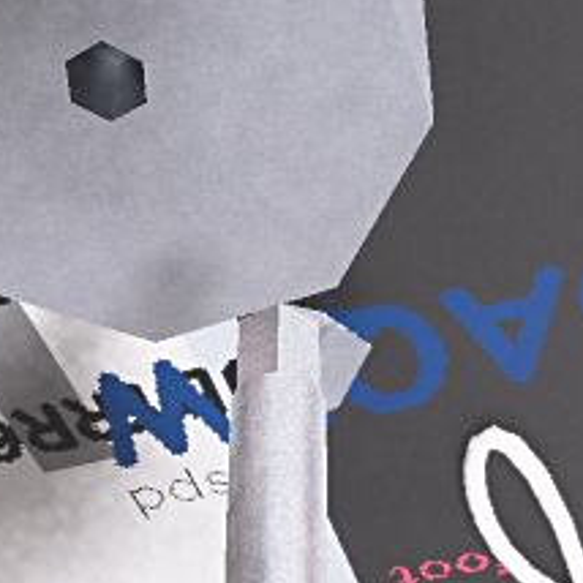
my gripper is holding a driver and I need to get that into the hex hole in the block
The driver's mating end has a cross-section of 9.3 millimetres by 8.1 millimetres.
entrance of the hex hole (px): [106, 82]

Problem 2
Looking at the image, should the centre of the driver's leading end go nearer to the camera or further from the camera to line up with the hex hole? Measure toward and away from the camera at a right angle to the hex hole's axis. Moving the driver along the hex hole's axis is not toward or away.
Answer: nearer

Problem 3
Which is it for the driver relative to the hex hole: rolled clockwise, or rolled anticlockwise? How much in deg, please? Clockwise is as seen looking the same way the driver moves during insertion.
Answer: 0 degrees
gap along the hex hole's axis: 35.9 mm
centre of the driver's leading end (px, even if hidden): [278, 334]
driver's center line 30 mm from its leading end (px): [276, 571]
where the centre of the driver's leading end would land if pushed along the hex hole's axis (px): [280, 115]
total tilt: 0 degrees
